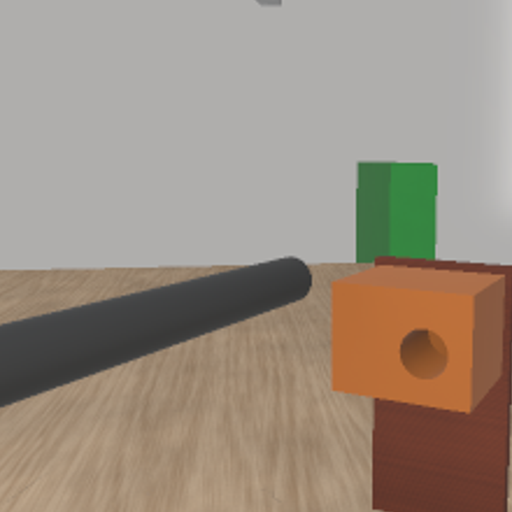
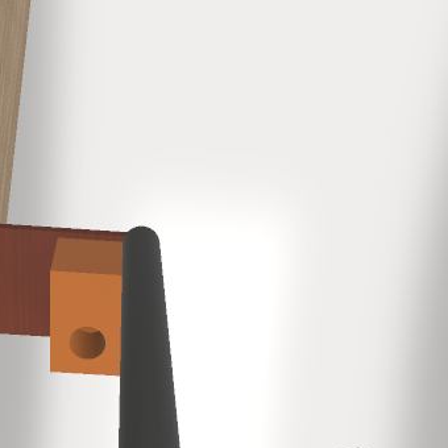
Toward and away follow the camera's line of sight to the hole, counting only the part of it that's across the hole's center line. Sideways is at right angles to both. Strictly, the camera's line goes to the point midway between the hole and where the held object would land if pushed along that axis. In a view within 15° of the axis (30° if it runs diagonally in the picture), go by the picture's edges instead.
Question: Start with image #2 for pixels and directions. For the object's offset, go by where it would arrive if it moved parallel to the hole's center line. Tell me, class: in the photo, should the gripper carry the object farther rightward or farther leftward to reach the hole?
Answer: It should carry it farther leftward.
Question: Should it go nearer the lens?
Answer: No
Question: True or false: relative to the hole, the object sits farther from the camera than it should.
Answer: False
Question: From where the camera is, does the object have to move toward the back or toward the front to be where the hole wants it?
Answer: back
